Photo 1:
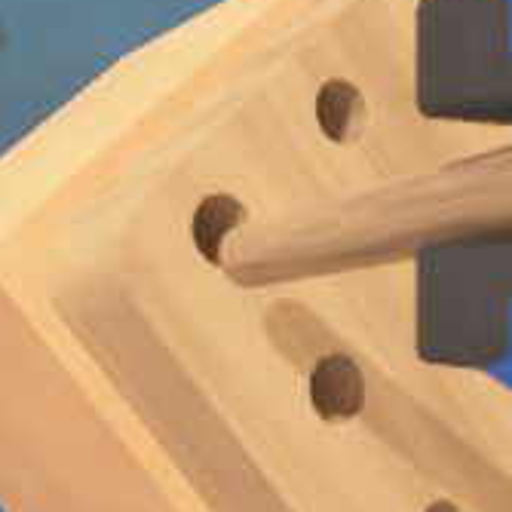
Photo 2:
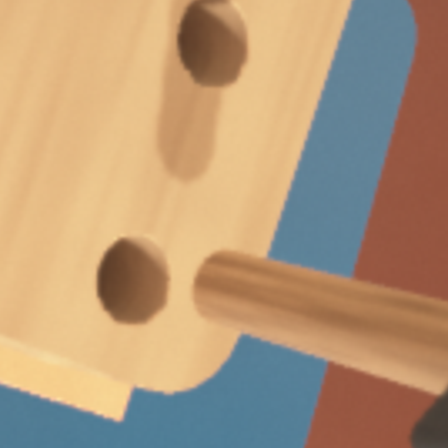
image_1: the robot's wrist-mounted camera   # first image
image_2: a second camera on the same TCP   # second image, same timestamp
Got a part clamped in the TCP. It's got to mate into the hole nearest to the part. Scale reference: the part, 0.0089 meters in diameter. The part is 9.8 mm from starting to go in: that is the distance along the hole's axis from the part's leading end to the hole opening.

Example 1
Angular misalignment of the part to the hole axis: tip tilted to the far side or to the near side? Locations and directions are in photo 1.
far side

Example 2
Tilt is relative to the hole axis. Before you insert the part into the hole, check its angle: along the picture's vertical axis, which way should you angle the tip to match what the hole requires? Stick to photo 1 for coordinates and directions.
Up

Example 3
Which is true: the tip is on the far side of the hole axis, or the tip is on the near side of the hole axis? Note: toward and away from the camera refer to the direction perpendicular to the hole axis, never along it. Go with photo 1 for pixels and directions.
near side
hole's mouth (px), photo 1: (224, 230)
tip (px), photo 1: (247, 256)
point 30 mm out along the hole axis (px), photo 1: (361, 200)
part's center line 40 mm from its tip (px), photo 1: (438, 211)
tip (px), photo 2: (221, 286)
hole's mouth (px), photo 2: (135, 279)
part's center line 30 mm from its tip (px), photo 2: (414, 340)
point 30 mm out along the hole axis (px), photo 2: (299, 303)
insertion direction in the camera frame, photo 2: [-0.58, -0.19, 0.79]
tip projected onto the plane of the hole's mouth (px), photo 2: (173, 280)
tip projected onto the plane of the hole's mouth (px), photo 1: (208, 263)
